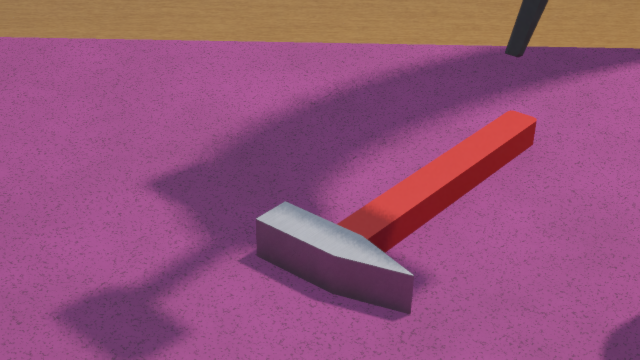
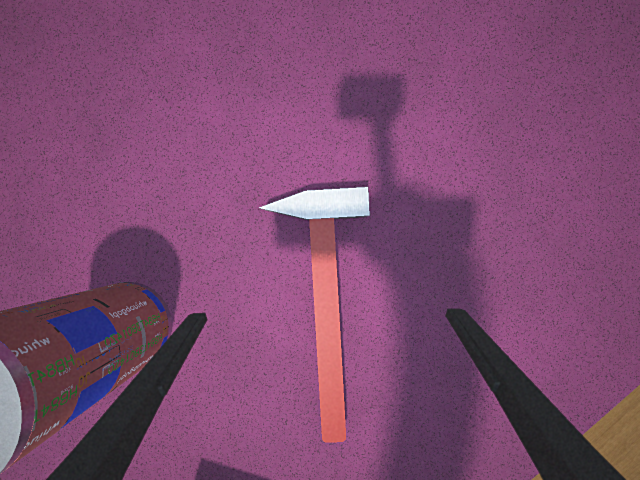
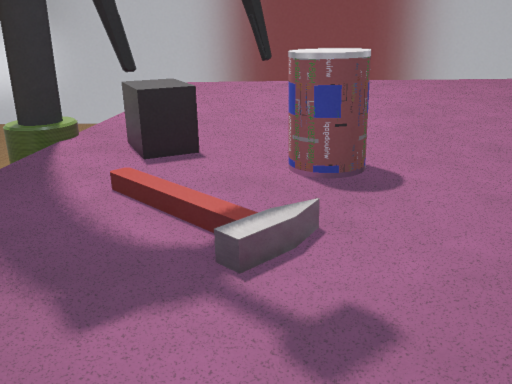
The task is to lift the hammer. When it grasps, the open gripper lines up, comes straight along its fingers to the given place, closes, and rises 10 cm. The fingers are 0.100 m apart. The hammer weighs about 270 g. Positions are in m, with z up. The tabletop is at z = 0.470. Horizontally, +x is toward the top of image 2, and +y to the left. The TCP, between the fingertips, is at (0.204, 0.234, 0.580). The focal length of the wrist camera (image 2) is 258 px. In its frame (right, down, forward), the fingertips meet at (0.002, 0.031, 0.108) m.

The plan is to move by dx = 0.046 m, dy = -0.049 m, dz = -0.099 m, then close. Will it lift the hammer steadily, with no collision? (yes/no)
no

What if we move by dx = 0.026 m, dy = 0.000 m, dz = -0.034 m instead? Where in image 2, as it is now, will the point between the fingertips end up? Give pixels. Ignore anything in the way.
(325, 248)

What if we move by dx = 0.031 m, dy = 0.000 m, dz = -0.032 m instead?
(325, 238)

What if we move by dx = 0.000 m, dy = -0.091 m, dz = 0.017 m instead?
(586, 329)

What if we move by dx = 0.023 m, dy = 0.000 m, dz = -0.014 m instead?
(325, 255)
